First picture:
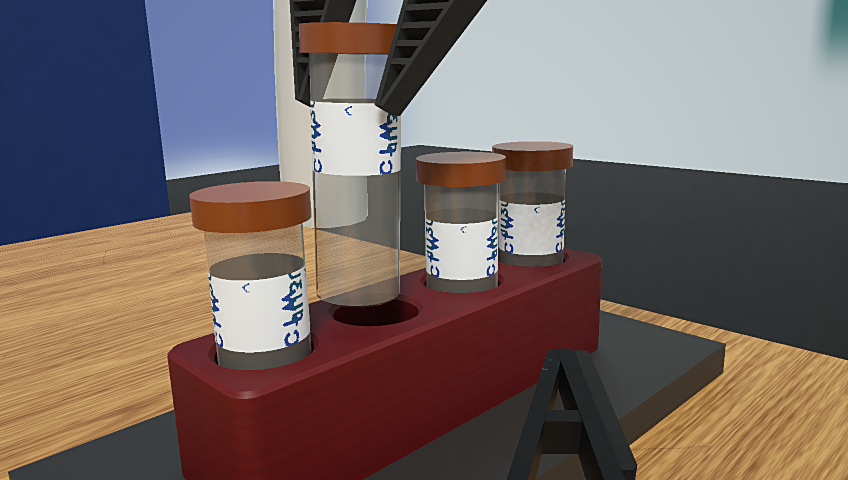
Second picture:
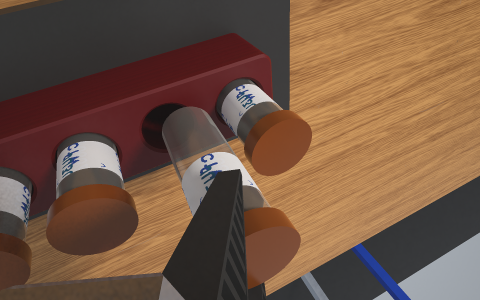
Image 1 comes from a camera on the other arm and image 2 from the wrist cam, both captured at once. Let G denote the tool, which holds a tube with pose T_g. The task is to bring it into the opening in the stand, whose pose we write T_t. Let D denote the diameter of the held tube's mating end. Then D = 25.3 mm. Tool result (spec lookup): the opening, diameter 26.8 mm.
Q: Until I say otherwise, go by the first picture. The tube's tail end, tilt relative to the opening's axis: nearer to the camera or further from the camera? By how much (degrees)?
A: 0°
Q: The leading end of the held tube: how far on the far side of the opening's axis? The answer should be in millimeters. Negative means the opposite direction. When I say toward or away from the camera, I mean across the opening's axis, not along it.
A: -6
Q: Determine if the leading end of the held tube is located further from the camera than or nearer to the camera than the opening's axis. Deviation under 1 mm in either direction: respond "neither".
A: Nearer
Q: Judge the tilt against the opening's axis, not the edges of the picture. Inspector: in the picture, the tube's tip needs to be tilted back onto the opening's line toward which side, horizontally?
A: Right
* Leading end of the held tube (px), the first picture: (358, 294)
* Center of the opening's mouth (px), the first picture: (375, 308)
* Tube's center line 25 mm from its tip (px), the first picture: (357, 213)
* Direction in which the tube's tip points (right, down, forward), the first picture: [-0.01, 0.97, 0.25]
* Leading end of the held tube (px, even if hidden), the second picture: (187, 128)
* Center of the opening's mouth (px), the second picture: (169, 129)
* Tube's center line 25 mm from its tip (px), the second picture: (202, 158)
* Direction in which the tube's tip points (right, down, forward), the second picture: [-0.40, -0.58, 0.71]
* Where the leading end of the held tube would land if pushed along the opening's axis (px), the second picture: (183, 121)
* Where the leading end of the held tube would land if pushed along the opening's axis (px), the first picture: (359, 316)
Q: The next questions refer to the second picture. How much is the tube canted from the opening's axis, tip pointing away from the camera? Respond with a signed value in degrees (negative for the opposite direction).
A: 2
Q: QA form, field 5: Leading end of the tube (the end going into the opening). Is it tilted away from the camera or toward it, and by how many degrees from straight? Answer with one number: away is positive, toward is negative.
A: 2°
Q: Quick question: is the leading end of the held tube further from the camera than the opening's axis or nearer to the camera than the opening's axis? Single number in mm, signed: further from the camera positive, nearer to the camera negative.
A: 0
